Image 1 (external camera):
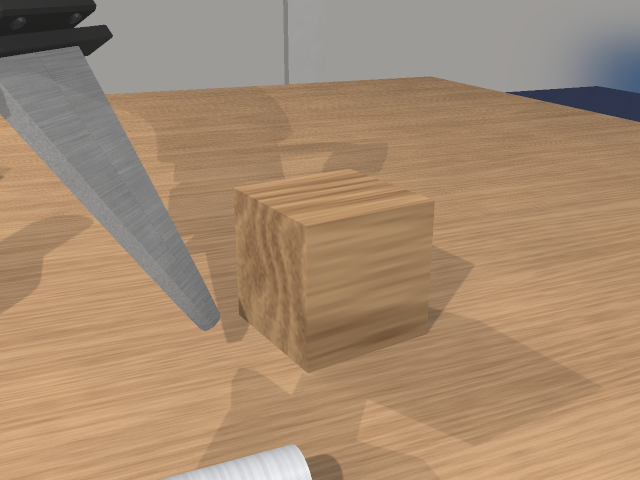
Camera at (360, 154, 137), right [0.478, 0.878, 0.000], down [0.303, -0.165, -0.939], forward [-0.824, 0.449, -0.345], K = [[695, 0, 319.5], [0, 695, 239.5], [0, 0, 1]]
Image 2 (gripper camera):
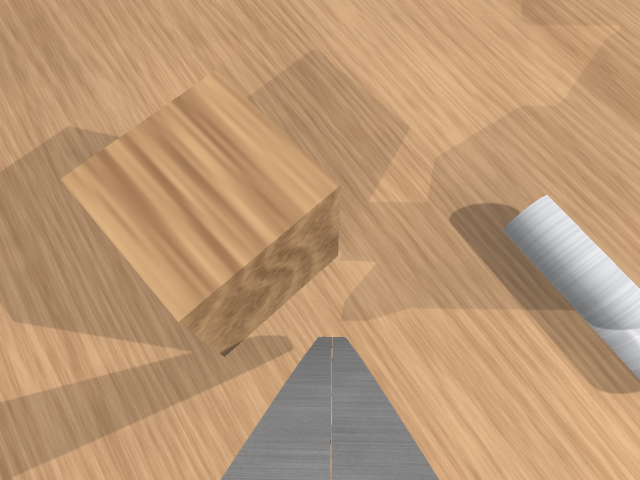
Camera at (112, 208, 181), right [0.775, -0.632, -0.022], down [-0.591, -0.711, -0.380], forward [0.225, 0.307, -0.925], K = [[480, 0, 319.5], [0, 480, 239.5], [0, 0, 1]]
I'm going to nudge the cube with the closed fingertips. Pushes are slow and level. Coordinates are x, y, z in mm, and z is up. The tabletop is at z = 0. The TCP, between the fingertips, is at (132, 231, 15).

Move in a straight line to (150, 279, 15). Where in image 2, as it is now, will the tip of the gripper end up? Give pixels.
(288, 215)

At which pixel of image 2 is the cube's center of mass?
(220, 223)

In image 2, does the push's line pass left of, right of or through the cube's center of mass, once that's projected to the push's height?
Right of it

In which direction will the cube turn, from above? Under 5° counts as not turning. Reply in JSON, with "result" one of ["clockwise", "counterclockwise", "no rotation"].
{"result": "counterclockwise"}
